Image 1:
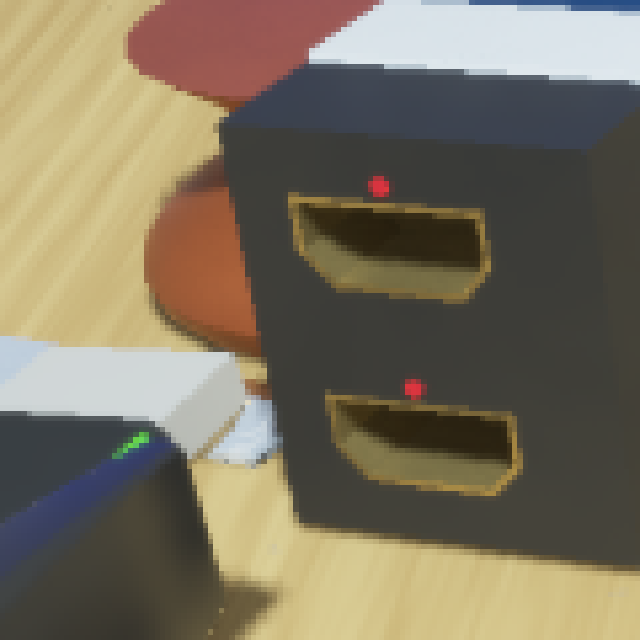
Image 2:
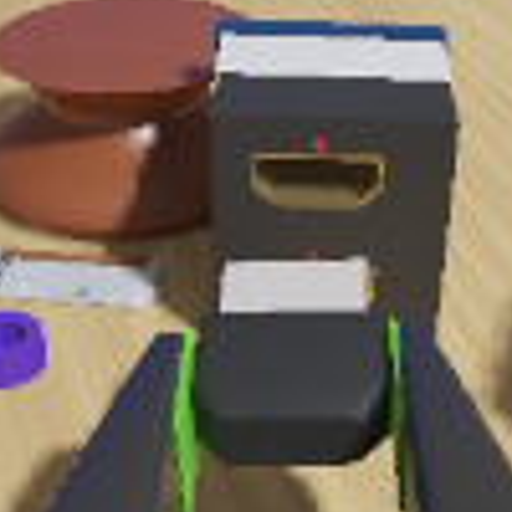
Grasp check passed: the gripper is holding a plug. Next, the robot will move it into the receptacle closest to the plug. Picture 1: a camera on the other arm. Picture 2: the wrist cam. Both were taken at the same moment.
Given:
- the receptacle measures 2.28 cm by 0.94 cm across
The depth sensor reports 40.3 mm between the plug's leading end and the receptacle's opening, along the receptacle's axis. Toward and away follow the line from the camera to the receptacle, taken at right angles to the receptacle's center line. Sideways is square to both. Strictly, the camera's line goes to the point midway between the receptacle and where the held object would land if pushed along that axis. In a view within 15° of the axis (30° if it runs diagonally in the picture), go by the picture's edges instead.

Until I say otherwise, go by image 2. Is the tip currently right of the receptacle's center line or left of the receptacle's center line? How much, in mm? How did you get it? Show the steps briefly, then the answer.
Tip at [296, 282], receptacle at [317, 181]
Gap along the axis ≈ 40.3 mm
Pushed straight in, it lands at [297, 169]
Its miss has a component of 19.8 px left
Scale that way ≈ 5.32 px/mm
Offset = 19.8 / 5.32 = 3.7 mm
Answer: Left, 3.7 mm

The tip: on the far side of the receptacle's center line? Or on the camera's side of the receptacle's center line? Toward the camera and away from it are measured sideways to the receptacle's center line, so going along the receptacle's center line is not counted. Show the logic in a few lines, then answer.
Image 2: tip at [296, 282], receptacle at [317, 181]
Image 1: tip at [155, 387], receptacle at [391, 249]
Let g be the gap along the axis, d the offset away from image 2's camera, and s the offset to the right in image 2
s ≈ -3.7 mm
In image 2 it looks 16.2 mm out along the axis: 0.46 g + 0.89 d + 0.01 s = 16.2
In image 1 it looks -4.3 mm across the axis (down is positive): 0.82 d + 0.57 s = -4.3
Solving: g = 40.5 mm, d = -2.7 mm
Answer: Camera's side

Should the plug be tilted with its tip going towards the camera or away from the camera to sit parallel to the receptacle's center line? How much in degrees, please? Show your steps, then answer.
If it were straight, the plug would be seen about 32° from end-on
It's seen about 36° from end-on
Its rear end leans 36 - 32 = 4° away from the camera, so its tip points towards the camera
Answer: Away, 4°

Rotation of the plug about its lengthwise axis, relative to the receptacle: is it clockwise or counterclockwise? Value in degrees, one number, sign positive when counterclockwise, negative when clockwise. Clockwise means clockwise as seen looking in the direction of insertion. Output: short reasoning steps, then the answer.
Across its tip, its midline runs from [227, 284] to [365, 281]
Matched to the receptacle, that would run from [227, 280] to [365, 285]
So it's rolled about 4° counterclockwise
Answer: 4
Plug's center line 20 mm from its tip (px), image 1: [37, 494]
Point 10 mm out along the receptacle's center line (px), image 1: [346, 286]
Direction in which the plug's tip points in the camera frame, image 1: [0.38, -0.57, 0.73]
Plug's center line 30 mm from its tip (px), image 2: [291, 406]
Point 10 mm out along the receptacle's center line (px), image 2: [317, 206]
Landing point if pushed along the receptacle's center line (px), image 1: [357, 226]

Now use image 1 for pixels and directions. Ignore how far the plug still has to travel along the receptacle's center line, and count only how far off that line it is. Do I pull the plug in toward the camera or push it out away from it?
Pull it in toward the camera, 1.6 mm.

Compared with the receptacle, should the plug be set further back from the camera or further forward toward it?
Further forward
